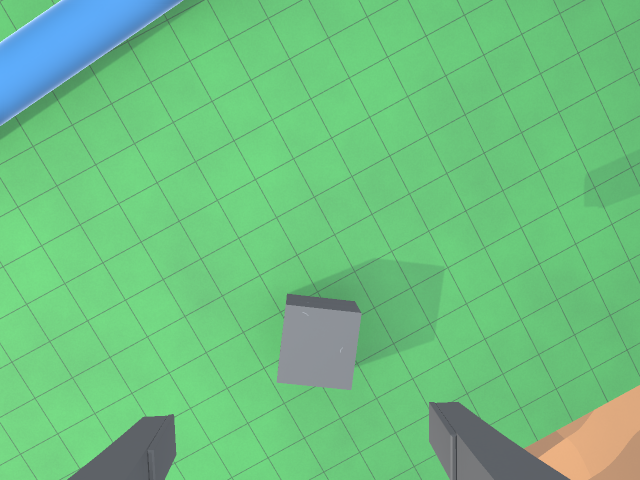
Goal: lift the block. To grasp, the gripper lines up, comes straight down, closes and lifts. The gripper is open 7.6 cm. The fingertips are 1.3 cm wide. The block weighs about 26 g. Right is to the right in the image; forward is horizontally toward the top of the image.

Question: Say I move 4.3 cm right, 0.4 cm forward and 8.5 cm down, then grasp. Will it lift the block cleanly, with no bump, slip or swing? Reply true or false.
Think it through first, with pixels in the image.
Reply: Open fingertips: [311, 337] and [467, 331]
Their height above the table: 0.8 cm
Way in: a finger hits the block at [309, 362].
Answer: false

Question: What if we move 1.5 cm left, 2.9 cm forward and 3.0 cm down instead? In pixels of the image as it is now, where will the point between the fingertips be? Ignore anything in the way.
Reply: [261, 309]

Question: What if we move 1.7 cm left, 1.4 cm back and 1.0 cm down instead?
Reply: [248, 457]

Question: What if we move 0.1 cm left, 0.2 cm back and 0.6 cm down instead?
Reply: [299, 426]
